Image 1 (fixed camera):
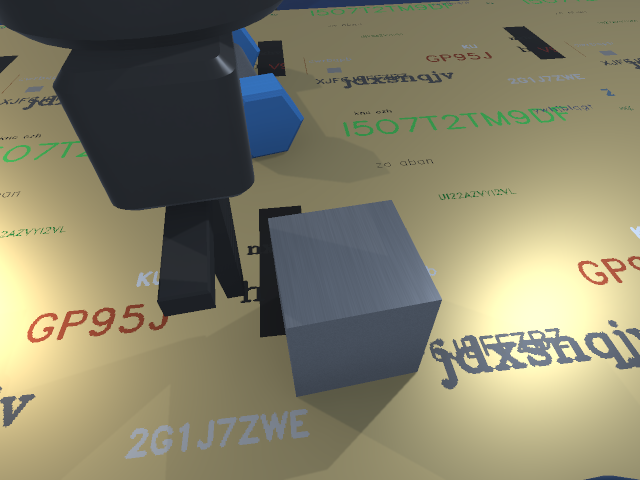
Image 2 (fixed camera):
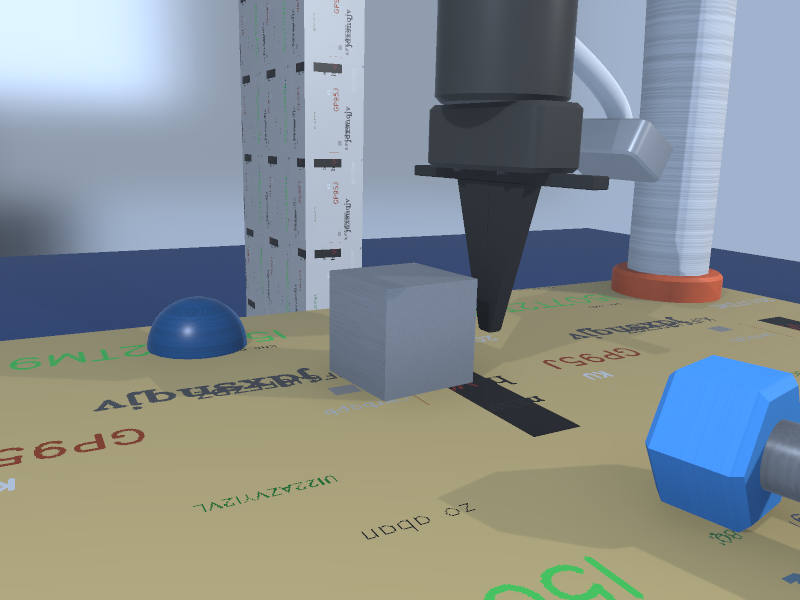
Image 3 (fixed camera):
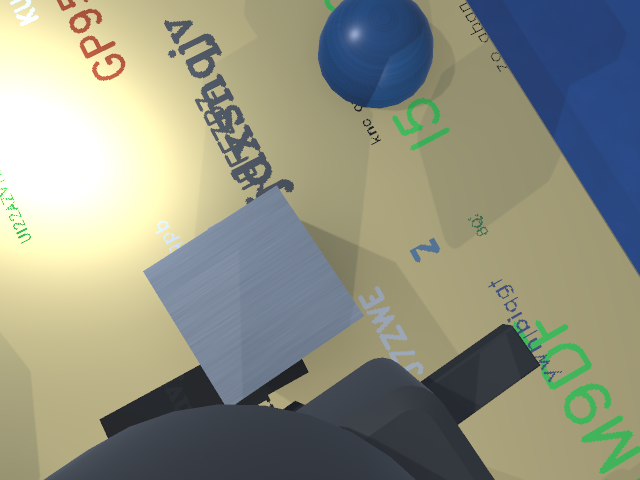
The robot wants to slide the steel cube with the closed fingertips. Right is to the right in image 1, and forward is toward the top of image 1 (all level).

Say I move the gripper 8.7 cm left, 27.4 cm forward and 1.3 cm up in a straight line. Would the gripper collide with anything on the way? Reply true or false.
false
